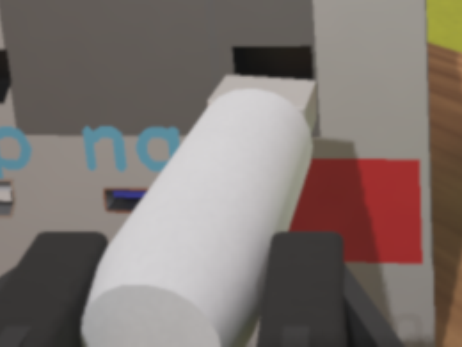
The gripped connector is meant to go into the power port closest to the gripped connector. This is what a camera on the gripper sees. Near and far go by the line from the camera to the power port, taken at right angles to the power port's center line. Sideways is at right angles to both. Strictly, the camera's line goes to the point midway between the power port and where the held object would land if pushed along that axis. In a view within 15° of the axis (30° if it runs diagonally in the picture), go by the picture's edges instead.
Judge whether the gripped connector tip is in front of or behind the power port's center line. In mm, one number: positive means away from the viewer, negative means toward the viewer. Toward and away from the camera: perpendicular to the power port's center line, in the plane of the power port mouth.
-2.9
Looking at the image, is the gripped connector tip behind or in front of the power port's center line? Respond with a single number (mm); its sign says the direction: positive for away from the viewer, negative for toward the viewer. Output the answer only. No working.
-2.9
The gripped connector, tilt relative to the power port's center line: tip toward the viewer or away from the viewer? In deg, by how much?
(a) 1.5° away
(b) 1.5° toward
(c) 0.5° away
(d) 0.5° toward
b
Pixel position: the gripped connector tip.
[271, 109]
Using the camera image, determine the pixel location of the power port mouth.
[273, 75]
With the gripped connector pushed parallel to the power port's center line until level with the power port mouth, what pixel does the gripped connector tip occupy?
[289, 67]
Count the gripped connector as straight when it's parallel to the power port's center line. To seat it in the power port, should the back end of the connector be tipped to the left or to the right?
right
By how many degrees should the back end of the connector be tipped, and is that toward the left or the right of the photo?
2.3°, toward the right.
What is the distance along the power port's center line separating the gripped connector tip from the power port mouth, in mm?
17.2
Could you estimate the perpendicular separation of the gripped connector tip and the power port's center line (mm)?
3.6
